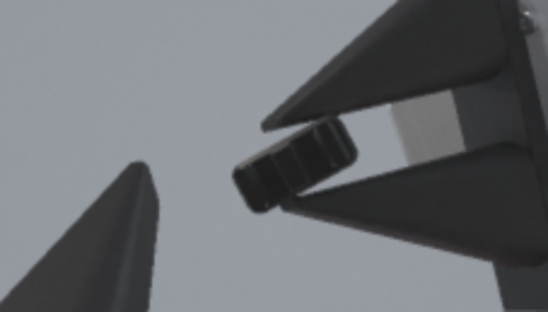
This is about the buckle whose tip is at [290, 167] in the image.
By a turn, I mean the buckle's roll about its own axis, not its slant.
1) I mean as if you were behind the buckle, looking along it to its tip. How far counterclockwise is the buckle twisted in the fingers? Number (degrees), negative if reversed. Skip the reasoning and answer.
-15.3
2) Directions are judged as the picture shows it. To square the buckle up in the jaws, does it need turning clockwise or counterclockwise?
Clockwise
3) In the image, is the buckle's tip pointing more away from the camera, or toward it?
Toward
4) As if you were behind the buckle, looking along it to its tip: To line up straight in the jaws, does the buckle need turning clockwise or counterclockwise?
Counterclockwise
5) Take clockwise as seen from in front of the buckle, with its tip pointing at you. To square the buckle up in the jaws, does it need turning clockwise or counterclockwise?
Clockwise
